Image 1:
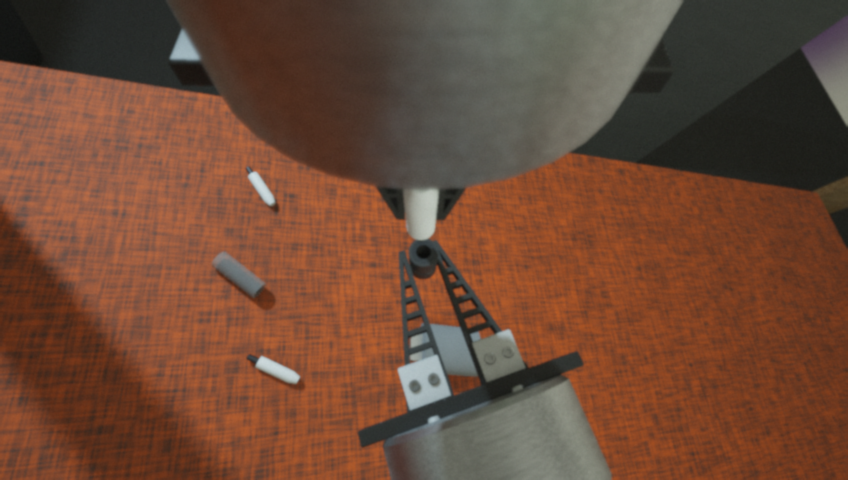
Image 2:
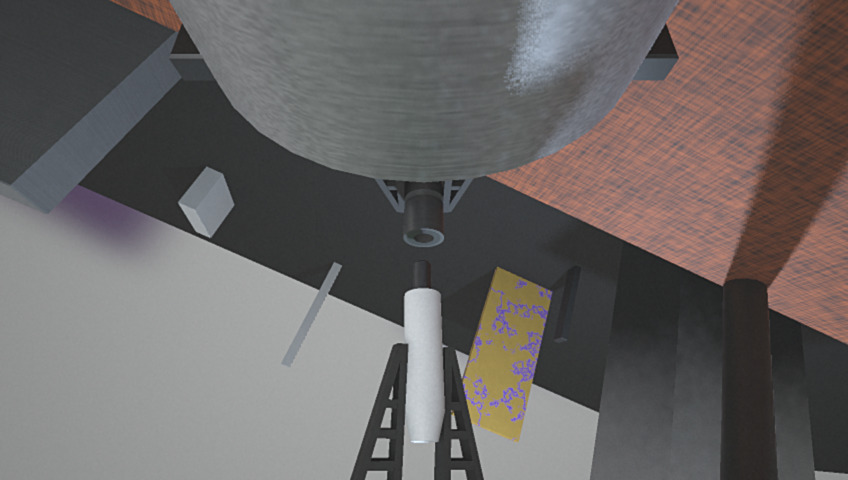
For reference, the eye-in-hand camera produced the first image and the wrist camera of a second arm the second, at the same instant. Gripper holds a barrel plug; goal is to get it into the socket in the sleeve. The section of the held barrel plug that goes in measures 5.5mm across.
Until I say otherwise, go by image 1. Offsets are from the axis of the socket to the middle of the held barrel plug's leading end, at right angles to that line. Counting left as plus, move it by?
-1 mm

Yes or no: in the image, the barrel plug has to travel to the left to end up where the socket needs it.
No

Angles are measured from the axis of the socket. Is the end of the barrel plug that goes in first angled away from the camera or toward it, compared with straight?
away

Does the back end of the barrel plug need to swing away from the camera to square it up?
Yes

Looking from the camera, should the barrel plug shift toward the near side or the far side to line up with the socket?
Near side

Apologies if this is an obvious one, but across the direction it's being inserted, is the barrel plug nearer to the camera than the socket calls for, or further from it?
further
